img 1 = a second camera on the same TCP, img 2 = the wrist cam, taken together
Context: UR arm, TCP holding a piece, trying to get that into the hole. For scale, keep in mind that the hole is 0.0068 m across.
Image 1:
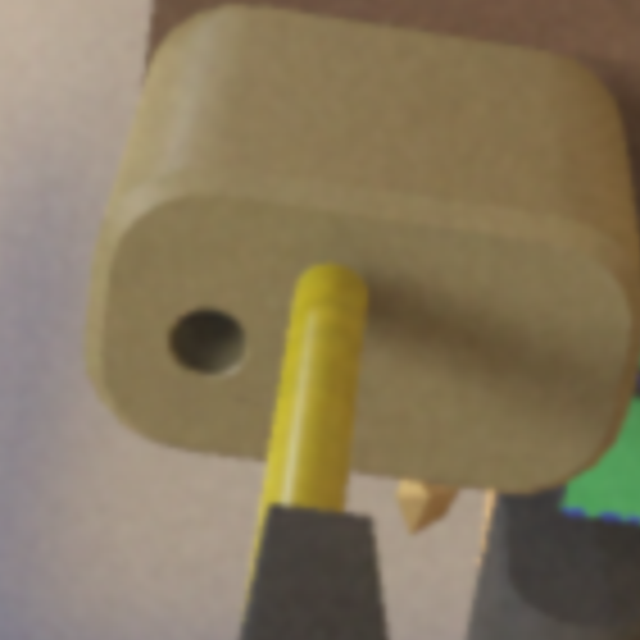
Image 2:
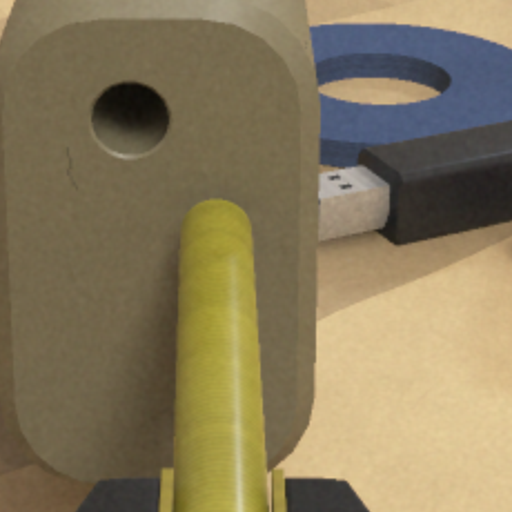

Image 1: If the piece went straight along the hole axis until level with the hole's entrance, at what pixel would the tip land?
(332, 286)

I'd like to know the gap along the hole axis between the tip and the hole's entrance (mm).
1.5

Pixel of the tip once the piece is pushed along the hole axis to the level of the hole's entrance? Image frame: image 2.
(216, 224)

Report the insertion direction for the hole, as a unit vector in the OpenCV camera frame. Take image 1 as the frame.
[-0.04, -0.44, 0.90]

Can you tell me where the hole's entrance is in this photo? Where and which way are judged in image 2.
(130, 120)

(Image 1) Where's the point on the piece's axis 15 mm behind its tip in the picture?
(319, 386)

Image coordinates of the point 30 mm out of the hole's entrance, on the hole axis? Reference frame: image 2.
(108, 277)

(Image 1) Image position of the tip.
(331, 295)

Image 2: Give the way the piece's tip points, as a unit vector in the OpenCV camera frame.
[-0.01, -0.31, 0.95]

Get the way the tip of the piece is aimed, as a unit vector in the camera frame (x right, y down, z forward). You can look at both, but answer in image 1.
[-0.03, -0.43, 0.90]

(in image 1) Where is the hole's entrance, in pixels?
(208, 343)

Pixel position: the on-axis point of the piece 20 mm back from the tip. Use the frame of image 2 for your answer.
(217, 340)

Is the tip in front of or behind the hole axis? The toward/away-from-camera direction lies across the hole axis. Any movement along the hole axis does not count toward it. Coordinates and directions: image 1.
In front

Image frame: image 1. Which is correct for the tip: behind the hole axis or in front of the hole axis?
In front

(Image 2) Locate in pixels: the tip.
(216, 232)

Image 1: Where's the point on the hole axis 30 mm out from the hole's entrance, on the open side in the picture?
(168, 548)

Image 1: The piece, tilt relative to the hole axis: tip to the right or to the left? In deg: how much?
1° right

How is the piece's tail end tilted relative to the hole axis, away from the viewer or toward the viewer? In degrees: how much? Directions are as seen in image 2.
1° toward

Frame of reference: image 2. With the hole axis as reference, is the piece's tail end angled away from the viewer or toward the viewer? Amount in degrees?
1° toward
